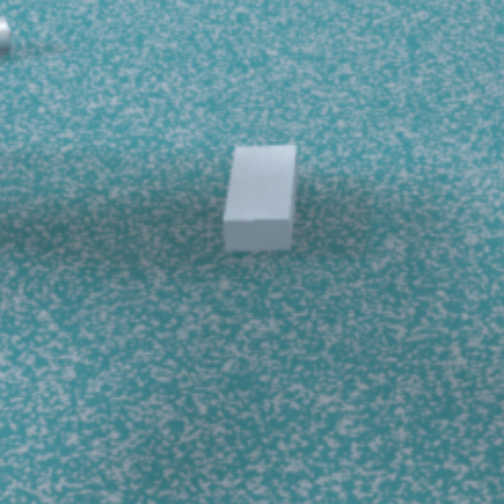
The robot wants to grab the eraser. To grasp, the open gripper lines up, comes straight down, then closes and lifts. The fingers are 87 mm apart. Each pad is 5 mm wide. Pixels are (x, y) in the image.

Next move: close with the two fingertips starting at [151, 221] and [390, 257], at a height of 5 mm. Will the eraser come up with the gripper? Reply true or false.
false
